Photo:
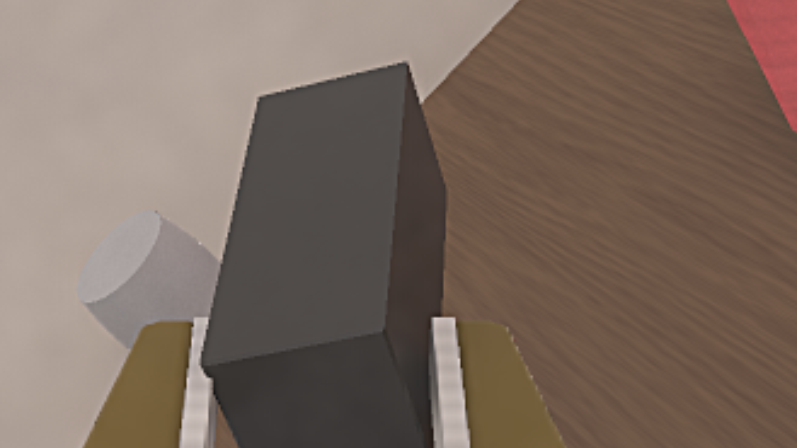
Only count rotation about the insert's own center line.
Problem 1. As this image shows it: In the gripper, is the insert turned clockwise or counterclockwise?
Counterclockwise
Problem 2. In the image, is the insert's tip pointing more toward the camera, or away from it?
Away
